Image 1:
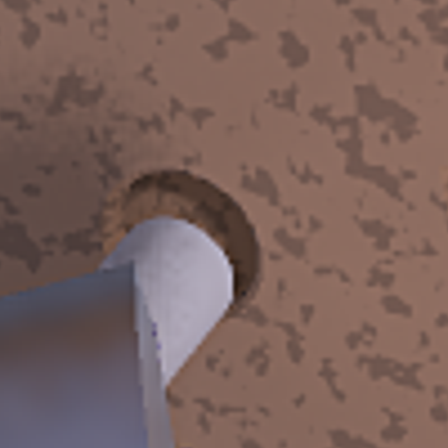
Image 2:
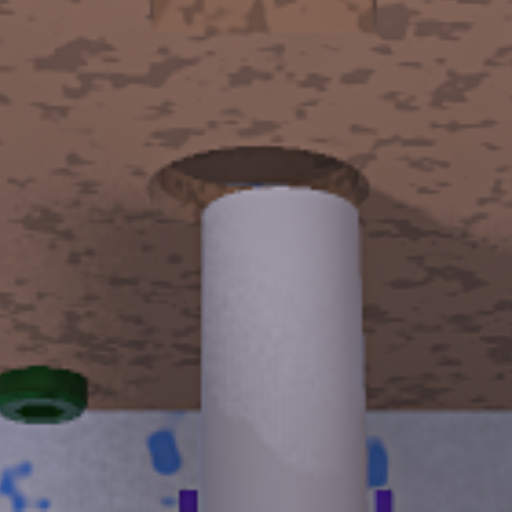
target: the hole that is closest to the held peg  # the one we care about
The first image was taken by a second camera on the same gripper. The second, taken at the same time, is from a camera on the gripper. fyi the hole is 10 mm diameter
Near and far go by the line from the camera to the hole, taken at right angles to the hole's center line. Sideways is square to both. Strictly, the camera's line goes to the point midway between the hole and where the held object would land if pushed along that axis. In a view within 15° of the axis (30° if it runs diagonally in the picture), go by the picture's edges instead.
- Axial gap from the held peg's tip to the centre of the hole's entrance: 1.4 mm
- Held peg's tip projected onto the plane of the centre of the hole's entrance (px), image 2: (280, 189)
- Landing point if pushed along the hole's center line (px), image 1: (185, 262)
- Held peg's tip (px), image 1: (176, 272)
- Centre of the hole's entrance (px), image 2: (258, 190)
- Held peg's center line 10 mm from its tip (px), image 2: (283, 433)

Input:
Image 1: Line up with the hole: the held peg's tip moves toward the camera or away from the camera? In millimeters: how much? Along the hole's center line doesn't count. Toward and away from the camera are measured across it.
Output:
Toward, 0.7 mm
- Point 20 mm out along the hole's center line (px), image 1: (37, 416)
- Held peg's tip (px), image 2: (280, 217)
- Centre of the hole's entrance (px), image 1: (180, 247)
